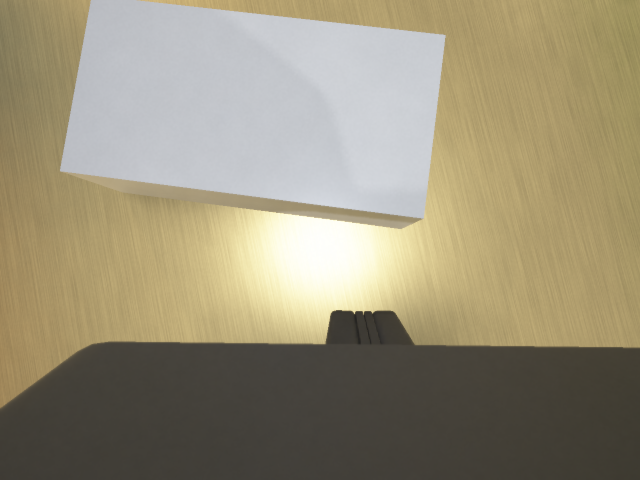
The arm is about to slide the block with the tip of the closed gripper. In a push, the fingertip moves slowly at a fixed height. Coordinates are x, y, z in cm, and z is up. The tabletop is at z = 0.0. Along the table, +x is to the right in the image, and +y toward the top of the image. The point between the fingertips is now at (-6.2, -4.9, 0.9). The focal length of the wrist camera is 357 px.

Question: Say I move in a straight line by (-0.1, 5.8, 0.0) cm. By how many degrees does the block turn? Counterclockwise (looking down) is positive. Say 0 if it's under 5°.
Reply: 25

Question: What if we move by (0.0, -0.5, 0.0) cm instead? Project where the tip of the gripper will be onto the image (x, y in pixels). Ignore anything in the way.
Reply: (363, 345)
